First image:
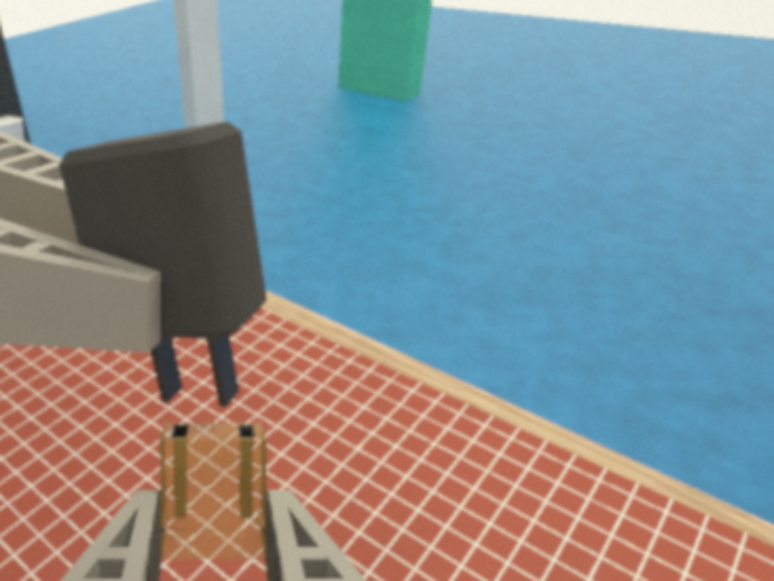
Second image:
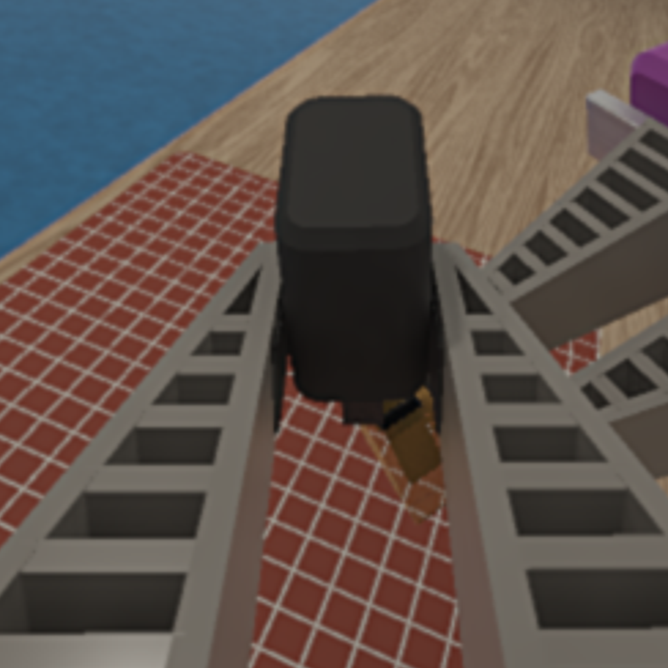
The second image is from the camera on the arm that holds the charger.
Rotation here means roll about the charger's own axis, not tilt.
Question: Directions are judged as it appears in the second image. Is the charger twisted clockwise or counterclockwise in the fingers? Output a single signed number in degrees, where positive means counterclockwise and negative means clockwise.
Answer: 0.2
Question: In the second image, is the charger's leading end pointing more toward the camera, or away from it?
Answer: away
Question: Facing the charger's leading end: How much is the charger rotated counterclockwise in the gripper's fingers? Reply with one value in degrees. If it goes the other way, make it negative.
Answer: -0.2
